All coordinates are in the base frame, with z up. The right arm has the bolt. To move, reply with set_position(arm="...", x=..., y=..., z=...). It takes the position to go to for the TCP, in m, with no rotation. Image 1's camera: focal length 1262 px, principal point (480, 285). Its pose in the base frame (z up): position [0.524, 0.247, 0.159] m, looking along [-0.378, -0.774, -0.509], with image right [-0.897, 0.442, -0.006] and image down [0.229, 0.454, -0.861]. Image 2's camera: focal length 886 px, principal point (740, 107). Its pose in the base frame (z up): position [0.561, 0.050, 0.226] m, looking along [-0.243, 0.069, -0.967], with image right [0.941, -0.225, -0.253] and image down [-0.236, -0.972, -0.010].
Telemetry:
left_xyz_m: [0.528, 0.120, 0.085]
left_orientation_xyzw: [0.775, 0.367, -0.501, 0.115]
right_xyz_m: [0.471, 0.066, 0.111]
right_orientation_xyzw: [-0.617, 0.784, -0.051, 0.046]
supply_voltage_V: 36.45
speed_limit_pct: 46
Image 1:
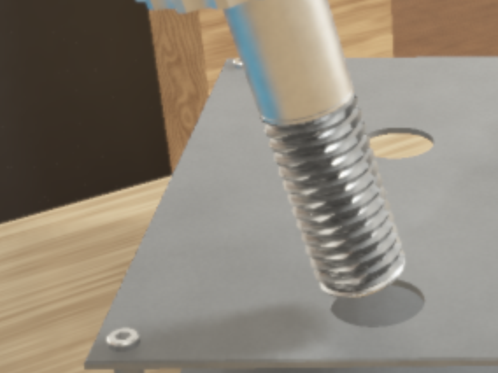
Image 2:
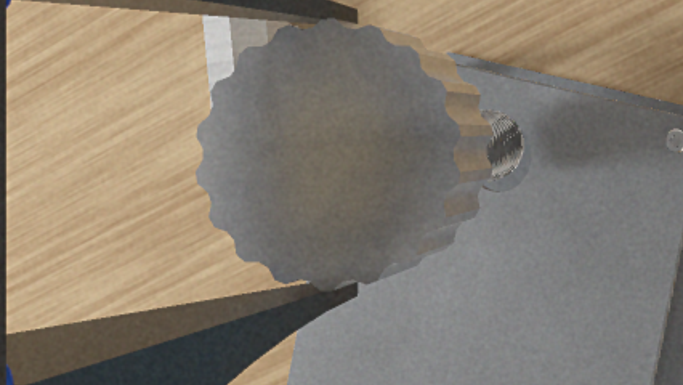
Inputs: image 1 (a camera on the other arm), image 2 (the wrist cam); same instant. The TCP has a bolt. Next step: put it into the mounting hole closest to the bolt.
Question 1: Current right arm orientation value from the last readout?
[-0.617, 0.784, -0.051, 0.046]
